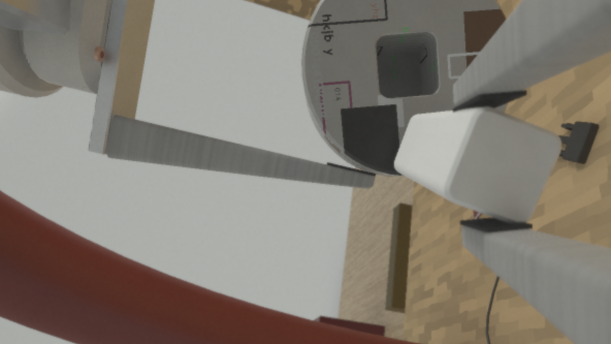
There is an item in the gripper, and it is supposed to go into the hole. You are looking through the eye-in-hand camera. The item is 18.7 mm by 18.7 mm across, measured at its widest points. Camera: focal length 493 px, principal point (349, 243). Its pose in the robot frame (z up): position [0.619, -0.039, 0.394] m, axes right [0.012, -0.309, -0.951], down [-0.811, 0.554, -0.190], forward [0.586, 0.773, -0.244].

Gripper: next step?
Tilt the item's rear end 6 degrees toward the top of the picture, pivoting on its leading end. Twist it 25 degrees anticlockwise, as seen from its rear end. Shift the item 6 mm to the left and 28 mm toward the top of the picture. Then guide it straight in.
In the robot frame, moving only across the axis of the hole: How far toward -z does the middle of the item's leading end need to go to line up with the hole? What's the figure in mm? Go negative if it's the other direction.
-12
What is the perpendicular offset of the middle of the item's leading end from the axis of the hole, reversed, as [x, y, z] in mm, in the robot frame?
[19.8, -16.3, 11.6]
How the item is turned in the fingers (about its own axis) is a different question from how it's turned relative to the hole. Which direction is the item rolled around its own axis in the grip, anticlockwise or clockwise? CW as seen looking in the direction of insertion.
clockwise
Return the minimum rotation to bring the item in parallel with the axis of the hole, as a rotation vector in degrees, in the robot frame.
[-1, 2, 6]
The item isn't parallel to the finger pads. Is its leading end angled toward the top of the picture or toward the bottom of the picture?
up
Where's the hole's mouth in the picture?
(407, 65)
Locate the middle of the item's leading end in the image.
(429, 151)
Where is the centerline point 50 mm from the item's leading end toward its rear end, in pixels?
(481, 163)
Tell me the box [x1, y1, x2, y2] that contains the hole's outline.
[375, 30, 439, 98]
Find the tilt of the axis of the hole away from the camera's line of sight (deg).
16 degrees
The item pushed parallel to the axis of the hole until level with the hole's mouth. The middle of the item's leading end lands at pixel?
(424, 152)
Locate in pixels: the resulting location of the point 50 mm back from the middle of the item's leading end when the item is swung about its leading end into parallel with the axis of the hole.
(481, 137)
